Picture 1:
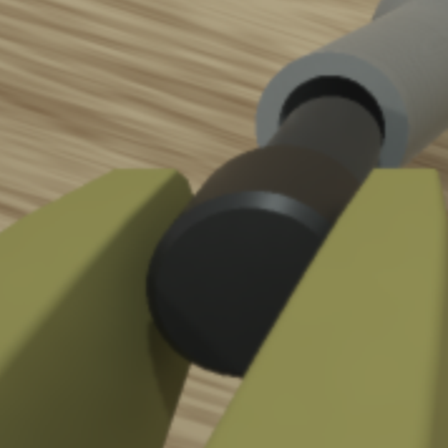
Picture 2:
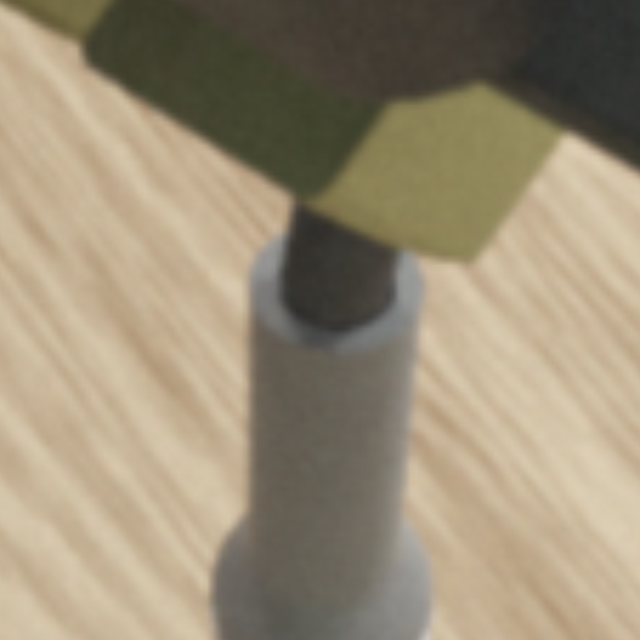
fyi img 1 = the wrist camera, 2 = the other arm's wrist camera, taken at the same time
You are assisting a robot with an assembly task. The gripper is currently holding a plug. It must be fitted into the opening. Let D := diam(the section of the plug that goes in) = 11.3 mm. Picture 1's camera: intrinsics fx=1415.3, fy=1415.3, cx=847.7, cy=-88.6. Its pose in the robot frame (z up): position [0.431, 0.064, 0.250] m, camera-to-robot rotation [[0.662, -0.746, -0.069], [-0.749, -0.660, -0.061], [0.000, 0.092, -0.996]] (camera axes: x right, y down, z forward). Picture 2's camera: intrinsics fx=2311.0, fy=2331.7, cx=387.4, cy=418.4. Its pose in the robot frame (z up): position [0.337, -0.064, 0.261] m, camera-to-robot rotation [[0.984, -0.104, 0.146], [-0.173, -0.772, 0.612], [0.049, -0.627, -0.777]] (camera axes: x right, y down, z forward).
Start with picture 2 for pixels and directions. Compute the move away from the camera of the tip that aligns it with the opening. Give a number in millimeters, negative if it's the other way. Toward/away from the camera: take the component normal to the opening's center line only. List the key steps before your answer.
Picture 2: tip at (334, 277), opening at (336, 283)
Picture 1: tip at (330, 144), opening at (331, 127)
Let g be the gap along the axis, d the offset away from picture 2's camera, and s the offset to the right in picture 2
s ≈ -0.2 mm
In picture 2 it looks 0.6 mm out along the axis: 0.67 g + 0.74 d = 0.6
In picture 1 it looks 1.4 mm across the axis (down is positive): -1.0 d - 0.06 s = 1.4
Solving: g = 2.4 mm, d = -1.4 mm
So: 1.4

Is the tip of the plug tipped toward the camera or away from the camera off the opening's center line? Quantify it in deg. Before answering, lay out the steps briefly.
Tip at (334, 277)
10 mm back along its center line: (350, 216)
If it were straight, that would be at (337, 202)
The difference has a component of 12.3 px toward the camera
At about 8.1 px/mm, that's 12.3 / 8.1 = 1.5 mm
Its back end leans asin(1.5 / 10) = 9° that way, so its tip points away from the camera
So: 9° away

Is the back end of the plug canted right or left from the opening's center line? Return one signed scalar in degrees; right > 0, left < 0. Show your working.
Tip at (334, 277)
10 mm back along its center line: (350, 216)
If it were straight, that would be at (337, 202)
The difference has a component of 13.6 px right
At about 11.12 px/mm, that's 13.6 / 11.12 = 1.2 mm
Its back end leans asin(1.2 / 10) = 7° that way, so its tip points left
So: 7
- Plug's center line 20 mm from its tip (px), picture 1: (295, 207)
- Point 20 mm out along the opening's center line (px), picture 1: (255, 178)
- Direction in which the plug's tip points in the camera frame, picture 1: [-0.19, -0.14, 0.97]
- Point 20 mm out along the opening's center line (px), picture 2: (343, 129)
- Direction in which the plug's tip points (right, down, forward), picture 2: [-0.17, 0.49, 0.85]
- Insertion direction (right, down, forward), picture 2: [-0.05, 0.63, 0.78]
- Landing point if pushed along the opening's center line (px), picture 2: (333, 294)
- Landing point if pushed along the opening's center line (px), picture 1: (338, 138)
